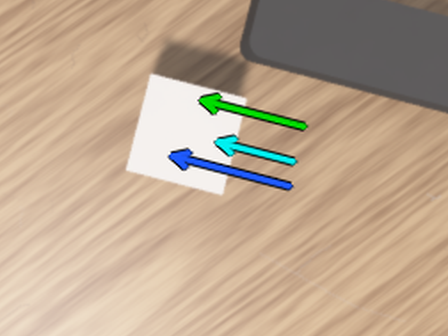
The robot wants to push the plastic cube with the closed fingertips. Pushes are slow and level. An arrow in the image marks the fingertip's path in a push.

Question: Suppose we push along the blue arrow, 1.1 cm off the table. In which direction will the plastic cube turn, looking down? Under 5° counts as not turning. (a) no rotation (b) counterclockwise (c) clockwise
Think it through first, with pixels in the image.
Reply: The push goes from (289, 186) to (173, 156).
In the image, it goes mostly left.
The center of mass is at (183, 132).
The push's line passes below the center of mass.
Pushing left, below the center of mass, turns it clockwise.
Answer: c
